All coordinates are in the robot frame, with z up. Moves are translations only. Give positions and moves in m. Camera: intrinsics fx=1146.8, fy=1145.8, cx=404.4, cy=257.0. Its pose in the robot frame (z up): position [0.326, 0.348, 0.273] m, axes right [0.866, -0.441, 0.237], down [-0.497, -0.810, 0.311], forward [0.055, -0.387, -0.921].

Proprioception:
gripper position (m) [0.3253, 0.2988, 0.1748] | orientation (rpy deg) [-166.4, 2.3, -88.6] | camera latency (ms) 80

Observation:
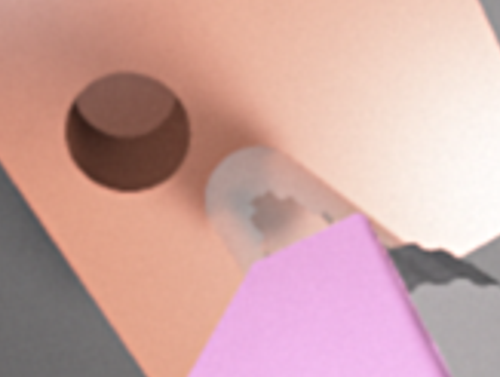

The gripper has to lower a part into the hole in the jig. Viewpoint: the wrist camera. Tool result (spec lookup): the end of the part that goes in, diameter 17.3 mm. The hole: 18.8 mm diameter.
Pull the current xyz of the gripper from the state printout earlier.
[0.3253, 0.2988, 0.1748]
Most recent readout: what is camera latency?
80 ms
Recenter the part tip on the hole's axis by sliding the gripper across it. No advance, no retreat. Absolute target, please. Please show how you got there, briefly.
Now at [0.3253, 0.2988, 0.1748]
Move by [-0.0120, 0.0189, 0.0000]
x: 0.3253 - 0.0120 = 0.3133
y: 0.2988 + 0.0189 = 0.3177
z: 0.1748 + 0.0000 = 0.1748
Final answer: [0.3133, 0.3177, 0.1748]
